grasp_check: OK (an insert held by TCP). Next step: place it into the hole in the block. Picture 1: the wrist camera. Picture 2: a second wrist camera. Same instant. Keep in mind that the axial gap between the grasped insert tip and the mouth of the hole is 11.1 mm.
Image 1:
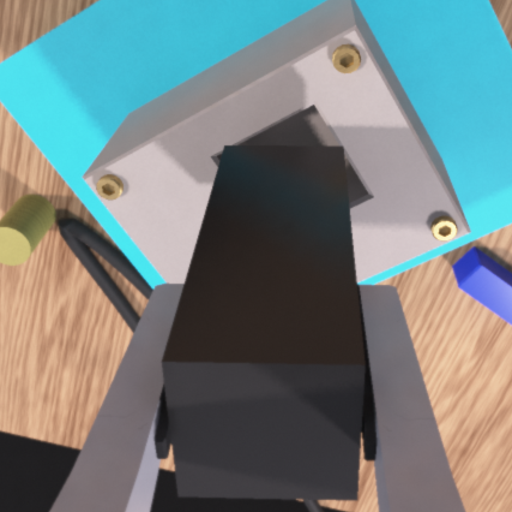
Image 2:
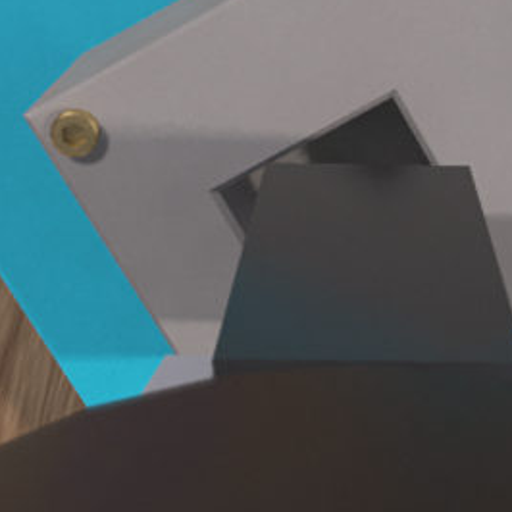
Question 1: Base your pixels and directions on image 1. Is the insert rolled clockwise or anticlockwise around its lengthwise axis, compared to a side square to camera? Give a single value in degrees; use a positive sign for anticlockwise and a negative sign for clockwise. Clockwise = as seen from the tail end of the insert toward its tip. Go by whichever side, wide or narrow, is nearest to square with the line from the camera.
+5
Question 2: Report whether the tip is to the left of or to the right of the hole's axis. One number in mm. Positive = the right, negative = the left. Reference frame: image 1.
-1.6
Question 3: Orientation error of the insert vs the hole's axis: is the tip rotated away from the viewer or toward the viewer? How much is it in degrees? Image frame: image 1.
1 degree toward
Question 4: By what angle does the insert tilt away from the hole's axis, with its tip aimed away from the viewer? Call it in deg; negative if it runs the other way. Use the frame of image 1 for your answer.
-1
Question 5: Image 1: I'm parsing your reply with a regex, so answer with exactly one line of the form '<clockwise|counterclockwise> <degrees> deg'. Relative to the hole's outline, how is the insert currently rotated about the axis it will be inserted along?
clockwise 30 deg
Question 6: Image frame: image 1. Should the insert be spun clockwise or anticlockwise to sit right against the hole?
anticlockwise
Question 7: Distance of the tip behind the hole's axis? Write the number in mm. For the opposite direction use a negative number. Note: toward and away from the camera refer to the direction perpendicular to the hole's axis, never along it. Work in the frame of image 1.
-0.5
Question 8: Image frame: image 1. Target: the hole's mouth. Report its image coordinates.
[293, 177]
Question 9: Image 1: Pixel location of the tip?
[284, 197]
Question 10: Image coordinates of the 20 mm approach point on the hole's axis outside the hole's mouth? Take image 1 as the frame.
[289, 220]
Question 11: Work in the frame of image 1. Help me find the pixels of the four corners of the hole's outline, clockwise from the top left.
[215, 157], [314, 105], [369, 195], [274, 241]
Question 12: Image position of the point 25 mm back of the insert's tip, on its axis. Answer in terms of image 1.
[279, 263]
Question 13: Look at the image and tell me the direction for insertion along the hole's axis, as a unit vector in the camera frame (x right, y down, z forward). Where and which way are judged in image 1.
[0.04, -0.39, 0.92]
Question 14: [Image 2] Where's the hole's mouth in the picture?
[354, 229]
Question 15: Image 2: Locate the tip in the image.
[366, 261]
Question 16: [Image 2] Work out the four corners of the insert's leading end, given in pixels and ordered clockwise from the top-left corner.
[265, 162], [469, 165], [463, 356], [265, 354]
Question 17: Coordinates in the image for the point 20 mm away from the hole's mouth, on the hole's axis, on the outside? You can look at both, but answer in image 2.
[354, 281]
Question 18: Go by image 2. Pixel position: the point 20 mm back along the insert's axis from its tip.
[366, 317]
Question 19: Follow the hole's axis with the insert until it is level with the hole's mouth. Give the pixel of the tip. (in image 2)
[365, 233]
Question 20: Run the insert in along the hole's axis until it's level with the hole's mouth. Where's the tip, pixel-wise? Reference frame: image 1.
[286, 174]
